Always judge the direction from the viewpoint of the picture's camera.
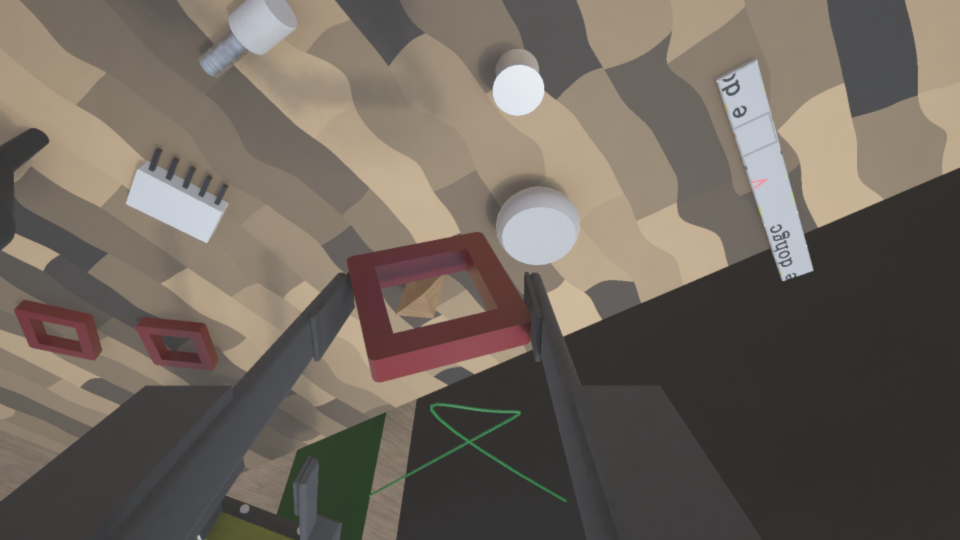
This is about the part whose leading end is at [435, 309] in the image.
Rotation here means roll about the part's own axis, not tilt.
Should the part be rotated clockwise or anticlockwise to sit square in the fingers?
clockwise
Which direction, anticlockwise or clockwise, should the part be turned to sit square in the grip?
clockwise
